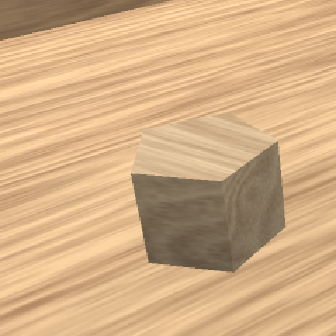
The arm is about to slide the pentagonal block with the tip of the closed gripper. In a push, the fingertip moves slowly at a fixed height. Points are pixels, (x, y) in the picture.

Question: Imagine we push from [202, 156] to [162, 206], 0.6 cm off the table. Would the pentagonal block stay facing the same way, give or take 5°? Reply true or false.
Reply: false
